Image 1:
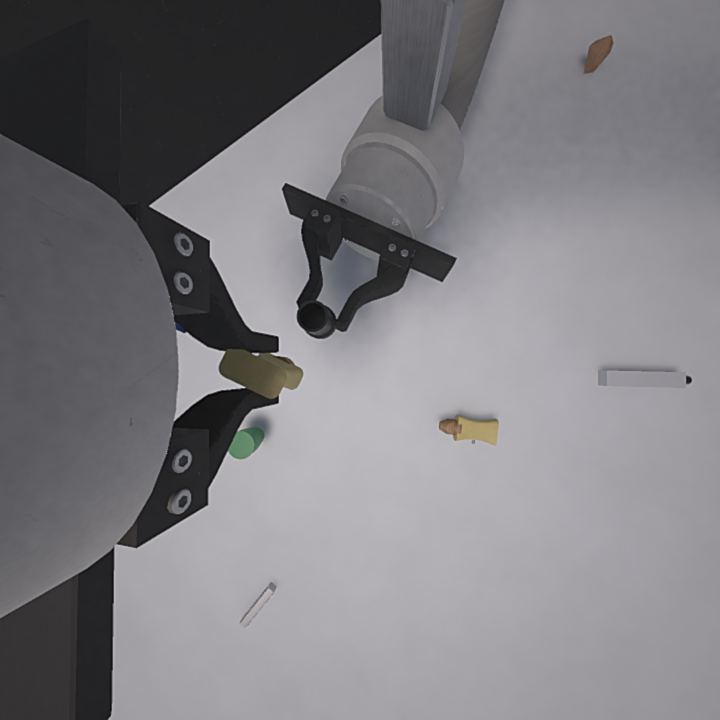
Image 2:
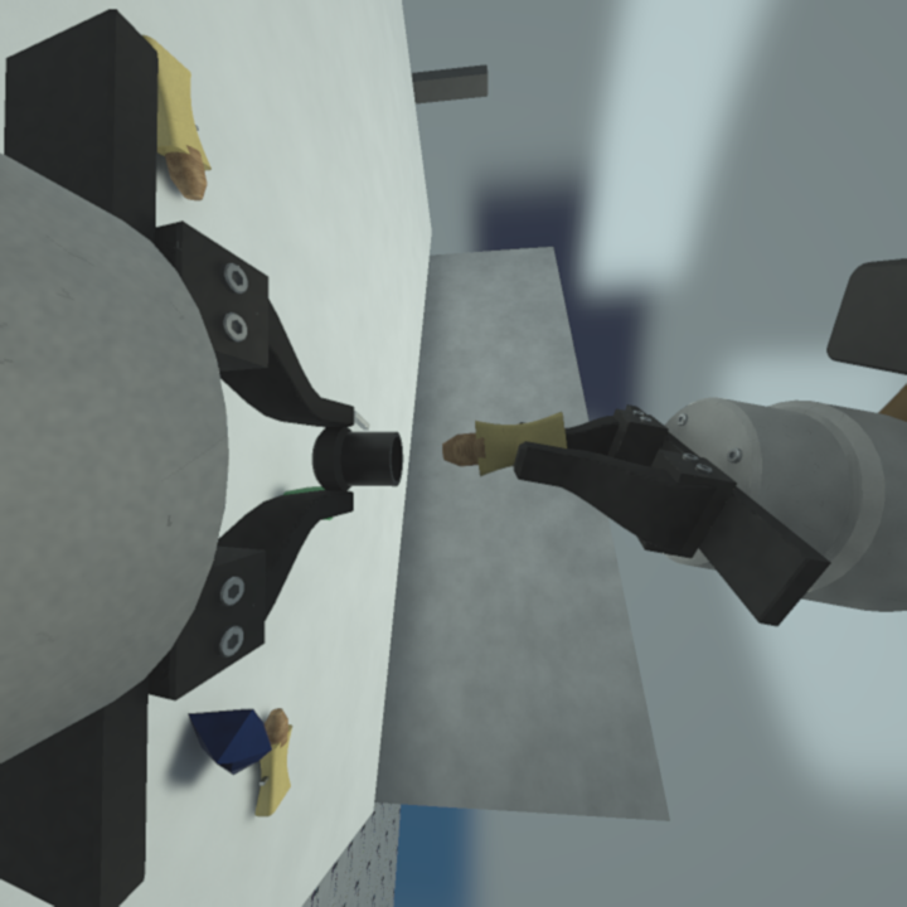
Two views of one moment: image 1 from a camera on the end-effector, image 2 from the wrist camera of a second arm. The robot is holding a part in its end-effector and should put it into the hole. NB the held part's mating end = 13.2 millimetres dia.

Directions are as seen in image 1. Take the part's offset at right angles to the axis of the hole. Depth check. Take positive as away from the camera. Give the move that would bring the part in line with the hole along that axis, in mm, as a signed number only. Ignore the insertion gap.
-0.9

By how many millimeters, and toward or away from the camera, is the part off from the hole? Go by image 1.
0.9 mm away from the camera.

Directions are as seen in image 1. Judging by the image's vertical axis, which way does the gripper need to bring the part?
Up

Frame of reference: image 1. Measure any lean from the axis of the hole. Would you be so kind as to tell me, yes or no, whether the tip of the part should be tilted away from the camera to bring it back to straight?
No

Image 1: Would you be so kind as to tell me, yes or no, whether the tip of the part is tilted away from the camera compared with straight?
Yes
